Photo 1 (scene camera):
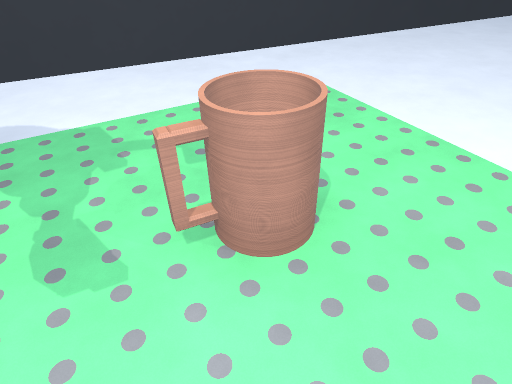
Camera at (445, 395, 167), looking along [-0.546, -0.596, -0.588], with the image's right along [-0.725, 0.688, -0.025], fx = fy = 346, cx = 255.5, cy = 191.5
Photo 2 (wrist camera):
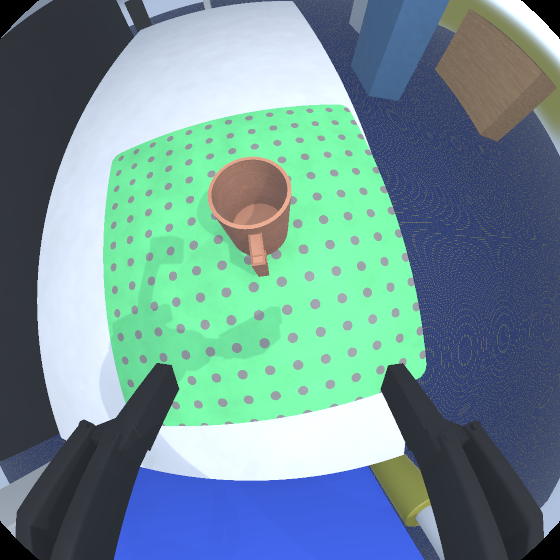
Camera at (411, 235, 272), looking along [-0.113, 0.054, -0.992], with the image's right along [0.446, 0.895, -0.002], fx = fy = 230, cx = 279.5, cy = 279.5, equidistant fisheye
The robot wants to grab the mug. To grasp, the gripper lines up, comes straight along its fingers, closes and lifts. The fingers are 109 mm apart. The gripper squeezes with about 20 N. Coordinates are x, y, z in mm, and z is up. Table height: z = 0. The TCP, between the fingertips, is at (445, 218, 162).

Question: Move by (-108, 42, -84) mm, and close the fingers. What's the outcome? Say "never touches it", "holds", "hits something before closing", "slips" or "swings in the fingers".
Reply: holds
